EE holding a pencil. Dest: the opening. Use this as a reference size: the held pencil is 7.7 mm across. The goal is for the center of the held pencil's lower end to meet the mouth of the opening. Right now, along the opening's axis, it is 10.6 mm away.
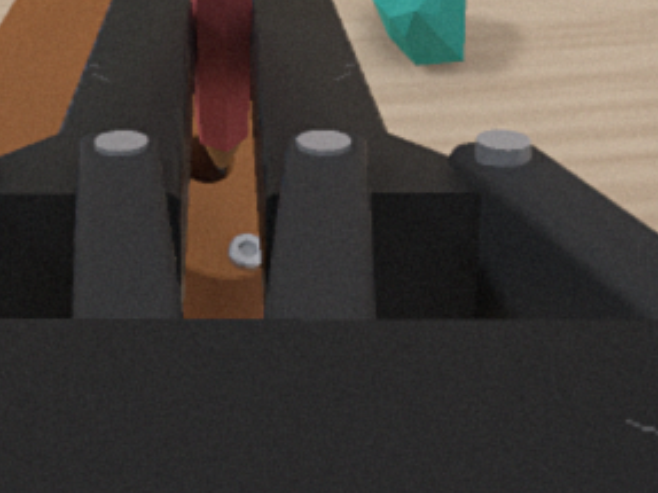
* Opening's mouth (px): [206, 158]
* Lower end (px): [222, 171]
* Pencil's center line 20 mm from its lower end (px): [221, 94]
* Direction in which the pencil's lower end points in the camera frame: [0.03, 0.60, 0.80]
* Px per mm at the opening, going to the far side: 5.4
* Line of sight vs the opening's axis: 34.4 deg
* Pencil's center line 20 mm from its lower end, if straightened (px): [239, 88]
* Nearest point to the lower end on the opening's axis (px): [213, 118]
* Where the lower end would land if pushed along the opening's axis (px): [214, 210]
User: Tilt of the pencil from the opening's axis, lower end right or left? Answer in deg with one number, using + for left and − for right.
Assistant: -6.0
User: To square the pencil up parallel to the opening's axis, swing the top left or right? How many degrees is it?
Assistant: Right, 6.0 deg
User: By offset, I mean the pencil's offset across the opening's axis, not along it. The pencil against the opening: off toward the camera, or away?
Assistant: toward the camera
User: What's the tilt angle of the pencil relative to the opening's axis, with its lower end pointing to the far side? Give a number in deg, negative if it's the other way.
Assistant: 4.0
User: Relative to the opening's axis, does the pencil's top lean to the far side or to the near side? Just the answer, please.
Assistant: Near side
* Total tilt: 7.2 deg
